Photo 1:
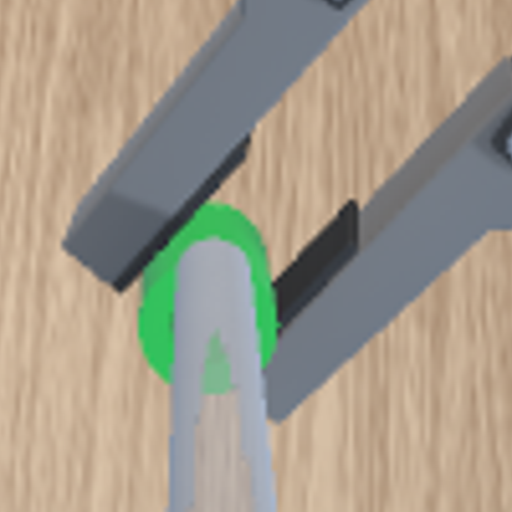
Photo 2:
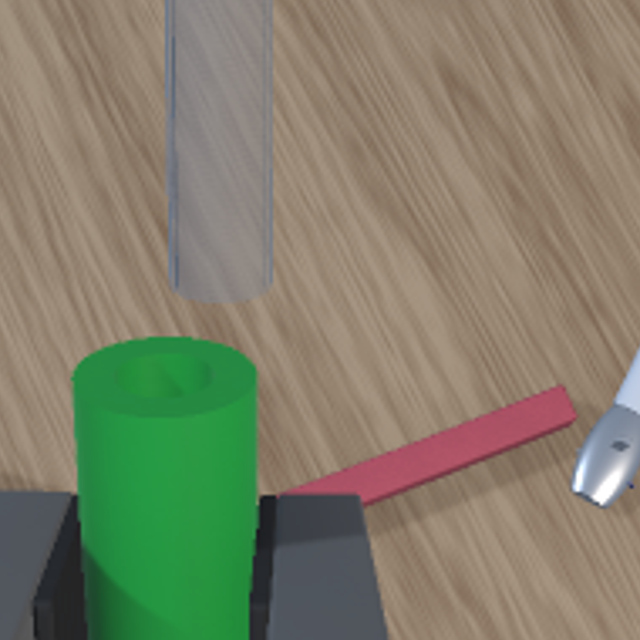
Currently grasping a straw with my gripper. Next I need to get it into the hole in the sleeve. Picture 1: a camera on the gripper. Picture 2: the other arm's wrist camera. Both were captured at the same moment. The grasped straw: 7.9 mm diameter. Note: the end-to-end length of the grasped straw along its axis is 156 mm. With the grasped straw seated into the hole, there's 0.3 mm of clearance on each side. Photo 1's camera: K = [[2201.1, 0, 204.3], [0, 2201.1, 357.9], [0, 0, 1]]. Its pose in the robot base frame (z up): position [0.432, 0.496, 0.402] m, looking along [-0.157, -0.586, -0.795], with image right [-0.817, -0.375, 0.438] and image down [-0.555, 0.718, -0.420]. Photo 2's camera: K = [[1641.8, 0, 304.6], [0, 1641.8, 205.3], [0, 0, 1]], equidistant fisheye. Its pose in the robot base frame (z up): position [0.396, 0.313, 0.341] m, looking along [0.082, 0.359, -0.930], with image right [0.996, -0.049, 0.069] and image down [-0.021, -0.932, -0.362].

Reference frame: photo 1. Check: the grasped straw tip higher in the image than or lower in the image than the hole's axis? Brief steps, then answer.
Leading end at x=213, y=275, hole at x=208, y=327
Gap along the axis ≈ 11.4 mm
Pushed straight in, it lands at x=212, y=252
Its miss has a component of 75.7 px up in the image
Scale that way ≈ 8.75 px/mm
Offset = 75.7 / 8.75 = 8.7 mm
Final answer: Higher
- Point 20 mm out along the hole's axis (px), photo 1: x=209, y=376
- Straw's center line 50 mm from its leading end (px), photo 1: x=218, y=409
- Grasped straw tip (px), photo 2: x=220, y=283
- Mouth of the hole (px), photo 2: x=164, y=375
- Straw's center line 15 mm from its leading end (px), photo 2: x=219, y=96
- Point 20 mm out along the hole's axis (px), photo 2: x=158, y=148
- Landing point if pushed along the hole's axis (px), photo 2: x=222, y=413
